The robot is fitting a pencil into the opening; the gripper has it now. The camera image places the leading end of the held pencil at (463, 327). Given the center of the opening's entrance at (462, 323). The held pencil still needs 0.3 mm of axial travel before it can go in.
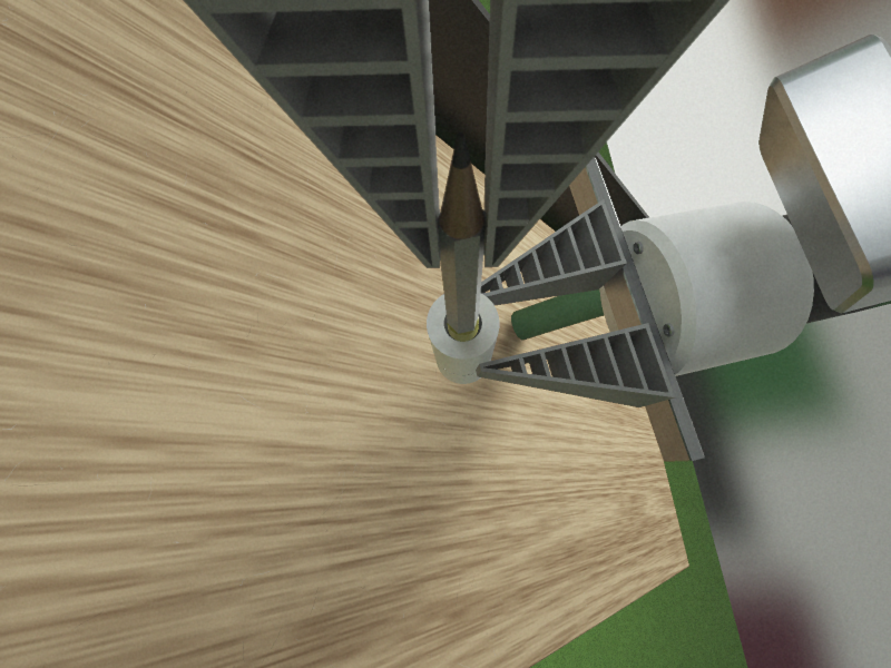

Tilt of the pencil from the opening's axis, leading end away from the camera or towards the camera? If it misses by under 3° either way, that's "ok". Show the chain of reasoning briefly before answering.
If it were straight, the pencil would be seen about 15° from end-on
It's seen about 17° from end-on
Its tail end leans 17 - 15 = 2° away from the camera, so its leading end points towards the camera
=> ok
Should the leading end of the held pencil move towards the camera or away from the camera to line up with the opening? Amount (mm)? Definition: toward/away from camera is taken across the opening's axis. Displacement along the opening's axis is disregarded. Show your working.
Leading end at (463, 327), opening at (462, 323)
Gap along the axis ≈ 0.3 mm
Pushed straight in, it lands at (463, 328)
Its miss has a component of 5.0 px towards the camera
Scale that way ≈ 2.78 px/mm
Offset = 5.0 / 2.78 = 1.8 mm
=> 1.8 mm away
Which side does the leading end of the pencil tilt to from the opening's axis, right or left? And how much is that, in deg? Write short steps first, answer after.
Leading end at (463, 327)
50 mm back along its center line: (462, 268)
If it were straight, that would be at (462, 275)
The difference has a component of 0.1 px left
At about 4.06 px/mm, that's 0.1 / 4.06 = 0.0 mm
Its tail end leans asin(0.0 / 50) = 0° that way
=> 0°
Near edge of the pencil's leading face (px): (463, 339)
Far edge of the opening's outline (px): (462, 304)
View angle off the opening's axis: 16°
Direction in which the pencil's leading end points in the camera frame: [0.03, 0.30, 0.95]
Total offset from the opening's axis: 1.8 mm
